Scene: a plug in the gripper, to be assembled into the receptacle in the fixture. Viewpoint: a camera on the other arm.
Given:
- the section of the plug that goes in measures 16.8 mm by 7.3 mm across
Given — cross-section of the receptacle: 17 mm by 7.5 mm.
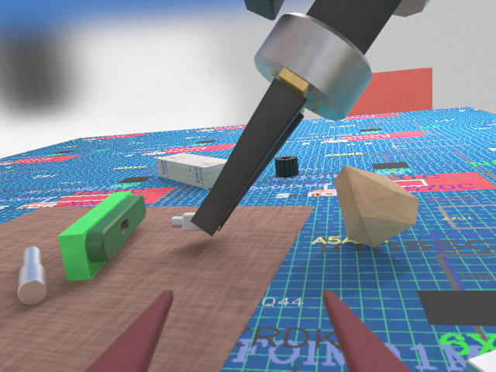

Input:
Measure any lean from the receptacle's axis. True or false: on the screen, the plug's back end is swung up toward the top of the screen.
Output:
False
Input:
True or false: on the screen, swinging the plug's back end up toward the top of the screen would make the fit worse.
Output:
False
